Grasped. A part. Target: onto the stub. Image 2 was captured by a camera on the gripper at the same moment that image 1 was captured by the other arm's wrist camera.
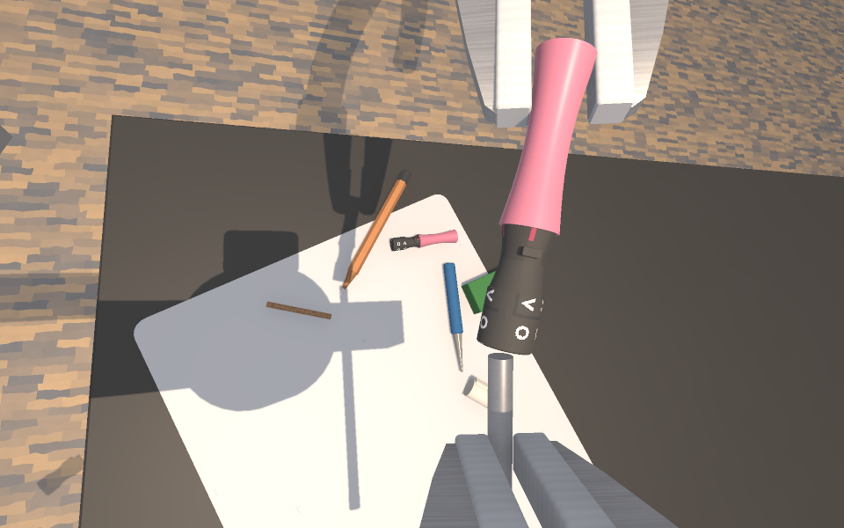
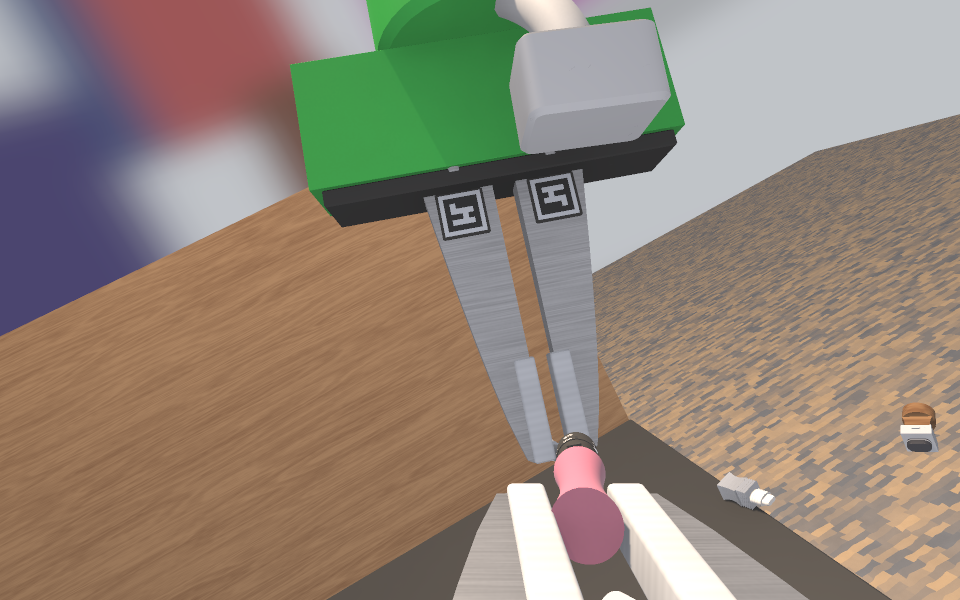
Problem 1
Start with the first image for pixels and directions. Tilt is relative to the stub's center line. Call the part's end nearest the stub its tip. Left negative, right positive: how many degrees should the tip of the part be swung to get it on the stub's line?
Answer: 11°
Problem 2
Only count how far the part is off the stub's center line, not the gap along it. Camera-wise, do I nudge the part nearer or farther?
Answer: farther
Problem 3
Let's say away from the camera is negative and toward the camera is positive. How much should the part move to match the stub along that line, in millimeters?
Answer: -4.4 mm
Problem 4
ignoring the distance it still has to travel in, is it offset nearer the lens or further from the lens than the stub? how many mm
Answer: nearer the lens, 4.4 mm
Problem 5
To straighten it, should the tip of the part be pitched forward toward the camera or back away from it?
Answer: The tip should be pitched back away from the camera.
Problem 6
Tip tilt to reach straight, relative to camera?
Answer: 5° away from the camera.
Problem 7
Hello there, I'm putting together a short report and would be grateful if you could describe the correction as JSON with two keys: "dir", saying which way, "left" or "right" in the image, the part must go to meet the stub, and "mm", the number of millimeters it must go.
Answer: {"dir": "left", "mm": 0.6}
